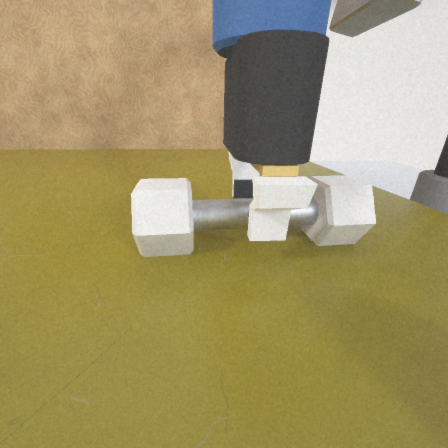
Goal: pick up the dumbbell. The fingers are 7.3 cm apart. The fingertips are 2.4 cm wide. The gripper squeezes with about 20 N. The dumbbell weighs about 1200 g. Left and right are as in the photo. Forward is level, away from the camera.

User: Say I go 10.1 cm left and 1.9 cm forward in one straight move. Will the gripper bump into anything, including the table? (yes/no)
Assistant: yes
